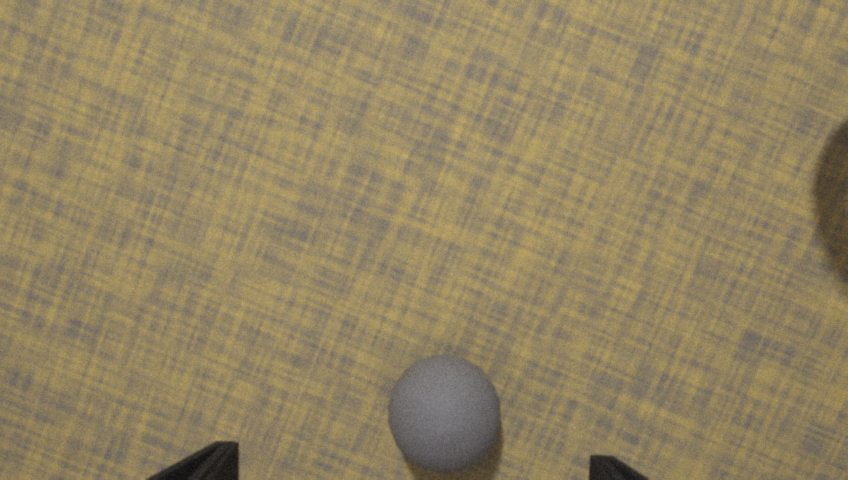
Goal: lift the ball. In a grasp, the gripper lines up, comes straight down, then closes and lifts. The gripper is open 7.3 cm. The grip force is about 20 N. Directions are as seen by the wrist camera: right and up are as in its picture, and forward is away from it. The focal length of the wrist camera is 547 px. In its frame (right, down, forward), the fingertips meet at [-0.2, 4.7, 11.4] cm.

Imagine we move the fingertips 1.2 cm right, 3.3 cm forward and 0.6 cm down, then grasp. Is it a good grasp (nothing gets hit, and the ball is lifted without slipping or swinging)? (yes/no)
yes

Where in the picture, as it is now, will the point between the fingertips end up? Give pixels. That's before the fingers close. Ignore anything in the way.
[462, 437]

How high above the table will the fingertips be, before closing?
1.7 cm
